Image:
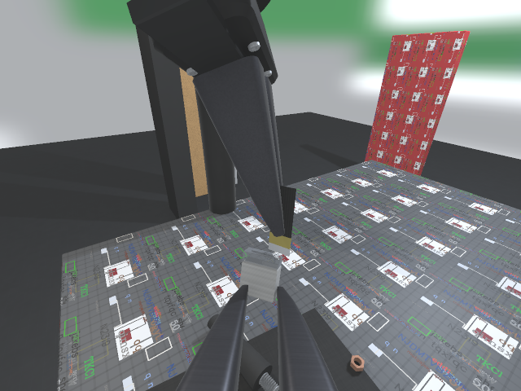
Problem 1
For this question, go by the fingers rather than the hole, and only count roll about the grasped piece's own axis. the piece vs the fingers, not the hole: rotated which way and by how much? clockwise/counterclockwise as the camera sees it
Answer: clockwise, 24°

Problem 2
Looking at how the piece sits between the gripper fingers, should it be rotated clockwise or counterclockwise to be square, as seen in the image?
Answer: Counterclockwise

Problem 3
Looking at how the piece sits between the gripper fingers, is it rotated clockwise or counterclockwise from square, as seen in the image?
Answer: Clockwise

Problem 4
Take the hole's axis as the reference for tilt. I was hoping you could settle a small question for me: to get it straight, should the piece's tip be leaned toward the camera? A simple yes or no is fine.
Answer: Yes

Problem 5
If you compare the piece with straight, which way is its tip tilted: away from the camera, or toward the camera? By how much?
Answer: Away from the camera, 6 degrees

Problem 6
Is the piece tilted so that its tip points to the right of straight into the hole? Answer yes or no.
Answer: yes

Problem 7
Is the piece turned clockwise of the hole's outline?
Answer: Yes.

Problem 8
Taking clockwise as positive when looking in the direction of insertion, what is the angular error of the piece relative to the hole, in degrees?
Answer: 14°

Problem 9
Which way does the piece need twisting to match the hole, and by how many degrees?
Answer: Counterclockwise, 14°

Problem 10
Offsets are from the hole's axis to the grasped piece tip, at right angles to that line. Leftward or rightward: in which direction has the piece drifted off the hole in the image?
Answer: Rightward

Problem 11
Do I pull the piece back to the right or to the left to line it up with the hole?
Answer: left
